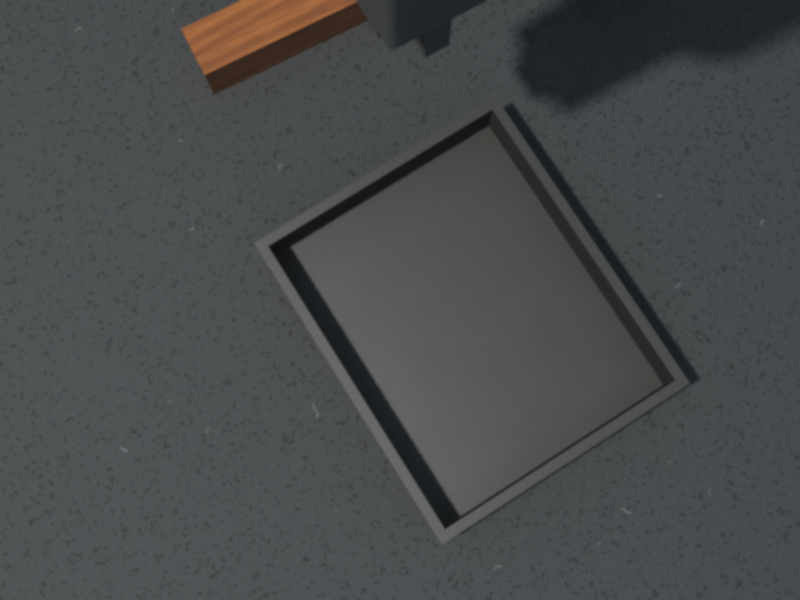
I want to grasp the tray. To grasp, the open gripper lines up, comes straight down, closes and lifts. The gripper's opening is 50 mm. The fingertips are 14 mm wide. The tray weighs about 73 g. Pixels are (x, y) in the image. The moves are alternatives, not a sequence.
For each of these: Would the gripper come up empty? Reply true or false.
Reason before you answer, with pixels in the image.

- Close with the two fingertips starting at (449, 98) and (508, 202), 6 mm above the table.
Way in: clear.
The fingers overlap it by 16 mm from their tips.
Width at the pads: 4 mm
Once gripped, the pads press on it head-on.
Weight: about 73 g
Center of mass: (467, 318), 77 mm horizontally from the middle of where it's gripped
The pads can hold that.
Answer: false

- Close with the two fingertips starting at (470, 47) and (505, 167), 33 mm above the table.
Way in: clear.
Between the pads: nothing. They close 11 mm short of it.
Answer: true

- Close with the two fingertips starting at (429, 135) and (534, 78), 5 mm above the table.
Way in: a finger hits the tray at (433, 134).
Answer: true

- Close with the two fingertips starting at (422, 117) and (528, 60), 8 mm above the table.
Way in: clear.
Between the pads: nothing. They close 4 mm to the side of it.
Answer: true

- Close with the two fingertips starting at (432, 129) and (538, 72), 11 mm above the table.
Way in: a finger hits the tray at (435, 132).
Answer: true
